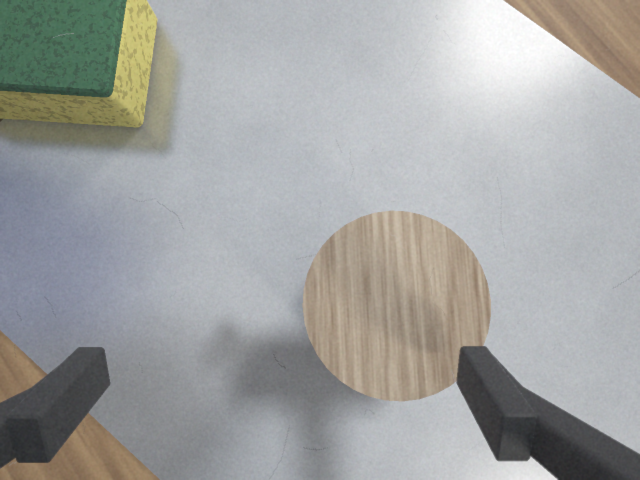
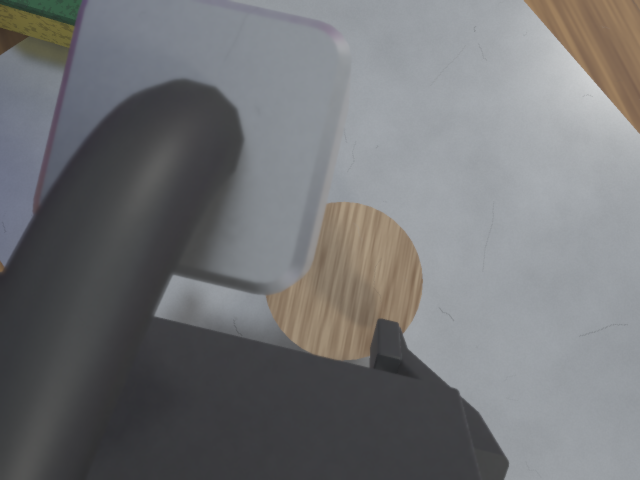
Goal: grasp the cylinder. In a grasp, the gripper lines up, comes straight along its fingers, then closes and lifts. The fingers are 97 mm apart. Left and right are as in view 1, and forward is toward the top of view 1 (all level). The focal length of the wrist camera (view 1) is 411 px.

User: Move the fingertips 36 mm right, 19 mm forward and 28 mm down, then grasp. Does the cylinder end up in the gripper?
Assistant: Yes.

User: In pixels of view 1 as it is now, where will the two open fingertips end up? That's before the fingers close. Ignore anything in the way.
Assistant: [254, 296] and [529, 295]

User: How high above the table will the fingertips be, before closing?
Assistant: 53 mm

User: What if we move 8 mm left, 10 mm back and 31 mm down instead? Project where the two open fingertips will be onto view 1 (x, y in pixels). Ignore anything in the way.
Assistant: [127, 380] and [405, 380]

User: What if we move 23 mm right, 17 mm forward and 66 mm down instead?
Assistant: [239, 303] and [457, 303]

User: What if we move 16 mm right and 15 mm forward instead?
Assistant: [168, 310] and [510, 309]

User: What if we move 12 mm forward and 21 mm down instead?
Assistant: [143, 319] and [434, 318]

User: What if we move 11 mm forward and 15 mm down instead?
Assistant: [134, 323] and [440, 322]

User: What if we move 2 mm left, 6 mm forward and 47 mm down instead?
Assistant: [165, 330] and [412, 330]
